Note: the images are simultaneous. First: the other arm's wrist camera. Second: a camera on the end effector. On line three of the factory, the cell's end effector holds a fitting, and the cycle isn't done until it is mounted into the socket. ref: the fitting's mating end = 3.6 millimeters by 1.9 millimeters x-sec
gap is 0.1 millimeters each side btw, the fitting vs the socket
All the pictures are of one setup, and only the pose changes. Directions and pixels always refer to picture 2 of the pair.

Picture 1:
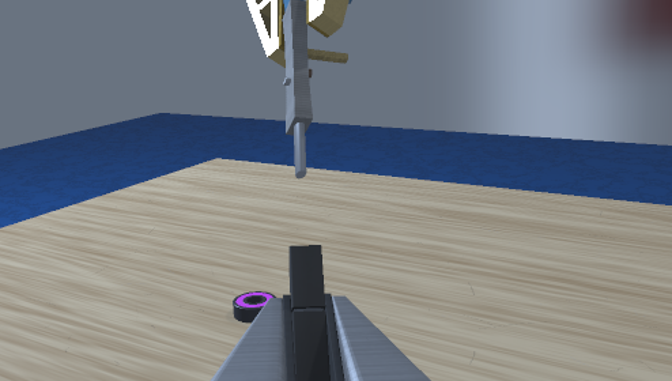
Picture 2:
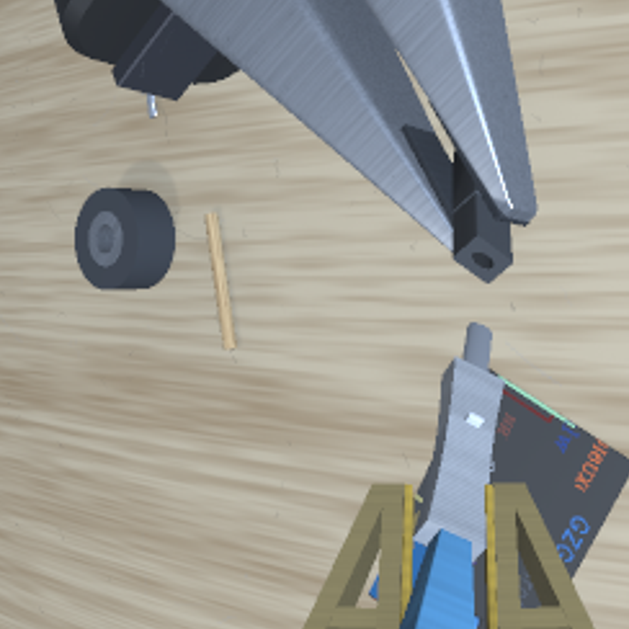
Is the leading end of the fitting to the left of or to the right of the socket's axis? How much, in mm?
1 mm left
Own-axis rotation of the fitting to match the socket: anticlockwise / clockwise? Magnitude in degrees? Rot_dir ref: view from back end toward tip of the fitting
14° clockwise
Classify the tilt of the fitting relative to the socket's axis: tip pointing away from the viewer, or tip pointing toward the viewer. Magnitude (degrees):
5° away
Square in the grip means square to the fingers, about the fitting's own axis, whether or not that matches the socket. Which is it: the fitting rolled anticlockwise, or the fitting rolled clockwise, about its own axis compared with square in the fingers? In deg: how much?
28° clockwise

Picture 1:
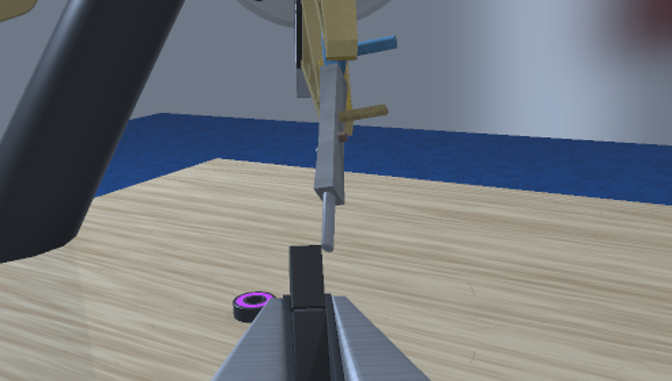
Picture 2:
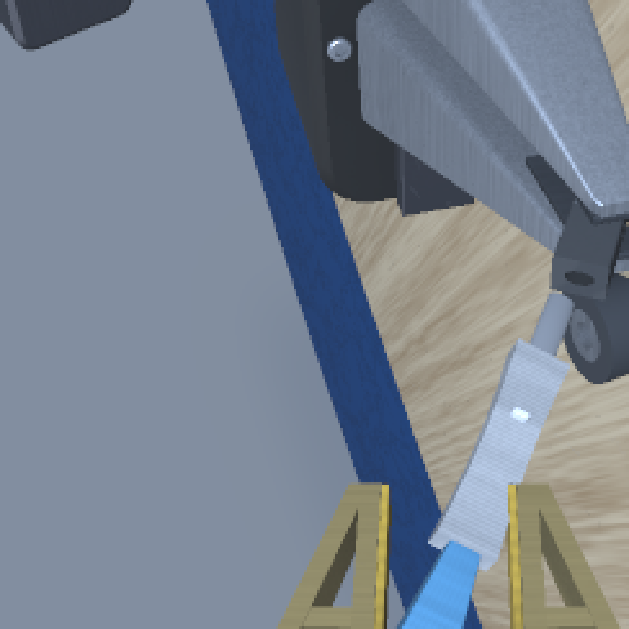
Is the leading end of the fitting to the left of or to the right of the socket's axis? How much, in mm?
1 mm left
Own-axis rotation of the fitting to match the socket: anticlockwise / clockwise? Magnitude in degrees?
21° anticlockwise
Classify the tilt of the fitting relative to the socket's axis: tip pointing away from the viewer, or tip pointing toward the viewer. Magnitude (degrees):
6° toward
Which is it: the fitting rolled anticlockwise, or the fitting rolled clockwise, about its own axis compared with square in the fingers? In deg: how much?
20° clockwise
